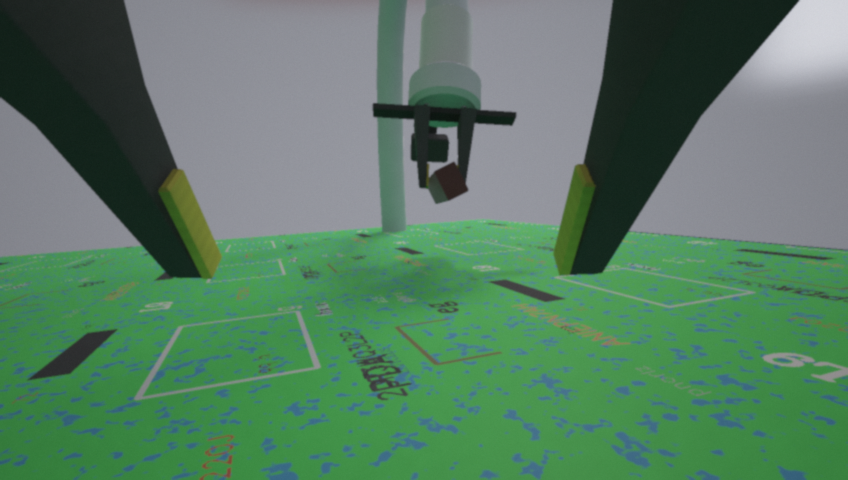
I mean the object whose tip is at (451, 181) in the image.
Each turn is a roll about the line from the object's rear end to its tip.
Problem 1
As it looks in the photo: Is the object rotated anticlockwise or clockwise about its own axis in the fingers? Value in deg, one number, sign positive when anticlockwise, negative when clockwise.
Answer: 30

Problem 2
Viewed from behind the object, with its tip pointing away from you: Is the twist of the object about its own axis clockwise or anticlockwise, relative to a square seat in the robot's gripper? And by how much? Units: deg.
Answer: 30 deg clockwise

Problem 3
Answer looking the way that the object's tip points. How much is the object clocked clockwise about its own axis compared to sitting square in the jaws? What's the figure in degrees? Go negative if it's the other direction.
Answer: 30
